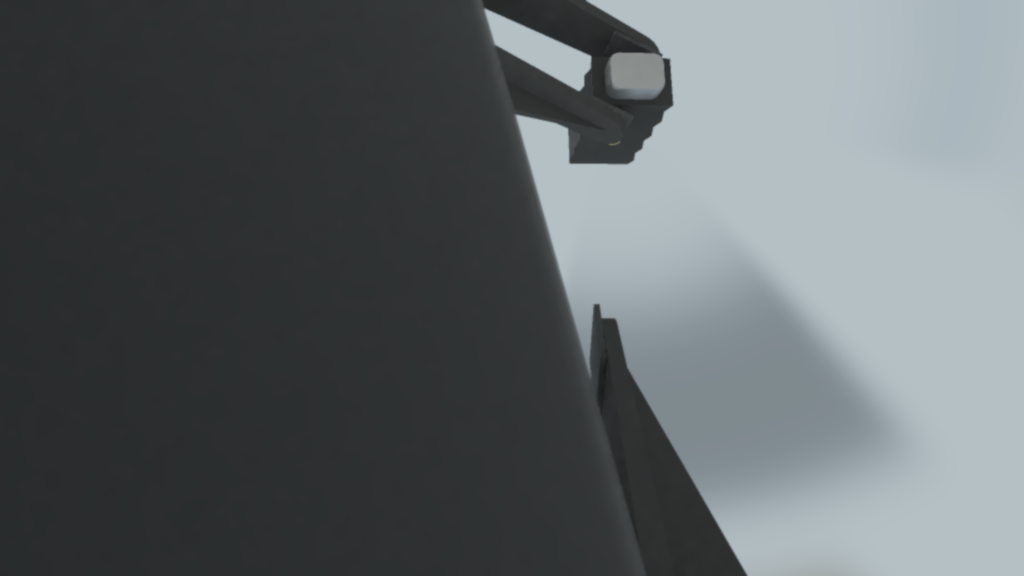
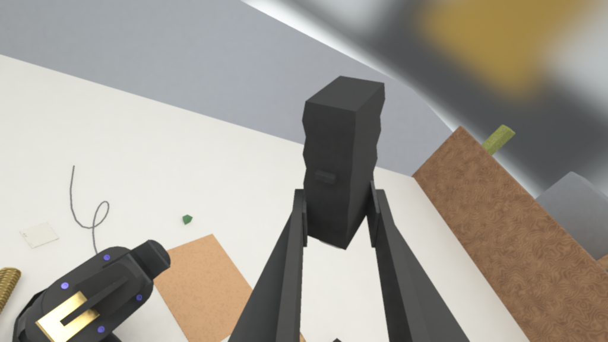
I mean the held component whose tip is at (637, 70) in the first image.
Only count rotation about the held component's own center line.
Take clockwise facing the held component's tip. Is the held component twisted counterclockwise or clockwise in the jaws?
Counterclockwise
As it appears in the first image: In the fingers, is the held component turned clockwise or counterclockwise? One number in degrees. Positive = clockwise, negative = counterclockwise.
-27
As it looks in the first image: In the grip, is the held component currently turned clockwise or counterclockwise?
Counterclockwise
